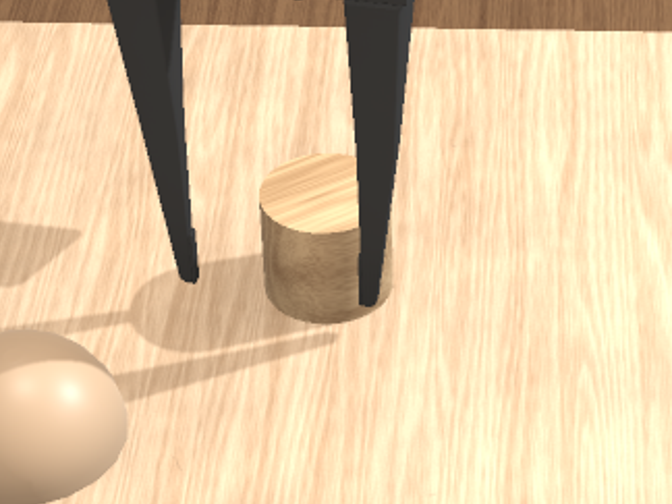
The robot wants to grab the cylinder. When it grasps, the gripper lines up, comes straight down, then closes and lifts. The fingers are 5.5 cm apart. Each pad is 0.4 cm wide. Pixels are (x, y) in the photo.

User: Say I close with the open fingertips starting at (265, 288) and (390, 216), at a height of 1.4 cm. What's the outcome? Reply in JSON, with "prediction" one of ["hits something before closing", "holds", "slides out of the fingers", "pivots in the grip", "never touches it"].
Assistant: {"prediction": "holds"}
